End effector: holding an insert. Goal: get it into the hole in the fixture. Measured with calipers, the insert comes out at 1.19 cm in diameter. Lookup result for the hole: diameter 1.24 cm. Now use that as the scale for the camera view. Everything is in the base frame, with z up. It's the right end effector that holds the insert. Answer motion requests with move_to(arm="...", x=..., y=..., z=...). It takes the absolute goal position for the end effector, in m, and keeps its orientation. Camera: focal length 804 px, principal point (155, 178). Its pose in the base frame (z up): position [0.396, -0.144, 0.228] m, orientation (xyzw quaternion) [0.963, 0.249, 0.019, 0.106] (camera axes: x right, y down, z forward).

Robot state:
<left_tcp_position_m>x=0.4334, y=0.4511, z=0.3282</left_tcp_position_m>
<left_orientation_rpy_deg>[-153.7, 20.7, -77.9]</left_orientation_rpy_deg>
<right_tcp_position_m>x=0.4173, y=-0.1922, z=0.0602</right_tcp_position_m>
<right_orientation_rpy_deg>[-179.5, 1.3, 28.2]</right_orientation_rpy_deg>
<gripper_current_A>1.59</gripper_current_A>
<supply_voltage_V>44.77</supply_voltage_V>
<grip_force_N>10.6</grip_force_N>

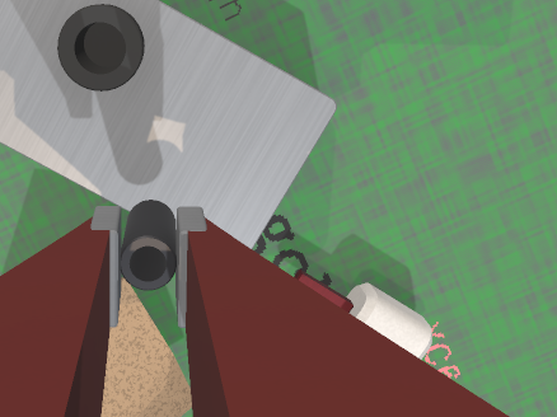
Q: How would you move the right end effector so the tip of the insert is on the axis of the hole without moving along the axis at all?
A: move_to(arm="right", x=0.3862, y=-0.1612, z=0.0602)
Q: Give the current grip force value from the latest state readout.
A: 10.6 N
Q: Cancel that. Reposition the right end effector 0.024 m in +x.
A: move_to(arm="right", x=0.4413, y=-0.1922, z=0.0602)
